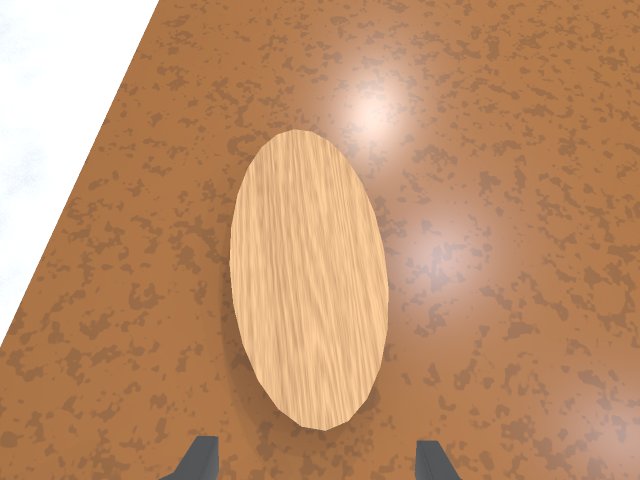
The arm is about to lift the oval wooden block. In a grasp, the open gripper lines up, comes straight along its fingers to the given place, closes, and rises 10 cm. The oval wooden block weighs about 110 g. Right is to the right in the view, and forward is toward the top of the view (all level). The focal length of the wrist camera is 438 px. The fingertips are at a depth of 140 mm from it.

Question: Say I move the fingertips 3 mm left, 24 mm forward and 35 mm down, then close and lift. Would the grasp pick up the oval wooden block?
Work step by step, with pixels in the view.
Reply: Open fingertips: [234, 386] and [385, 389]
Their height above the table: 22 mm
Way in: clear.
The fingers overlap it by 3 mm from their tips.
They meet a corner or a slope.
That's too steep for friction to hold.
Answer: No

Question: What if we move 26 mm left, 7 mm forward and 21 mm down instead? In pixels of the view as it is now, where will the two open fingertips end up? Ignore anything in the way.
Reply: [161, 430] and [330, 433]

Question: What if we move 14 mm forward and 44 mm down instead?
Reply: [243, 414] and [391, 417]

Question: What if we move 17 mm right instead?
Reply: [270, 453] and [467, 457]

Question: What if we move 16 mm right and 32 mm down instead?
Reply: [276, 451] and [439, 455]

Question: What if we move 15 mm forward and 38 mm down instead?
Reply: [240, 412] and [393, 415]
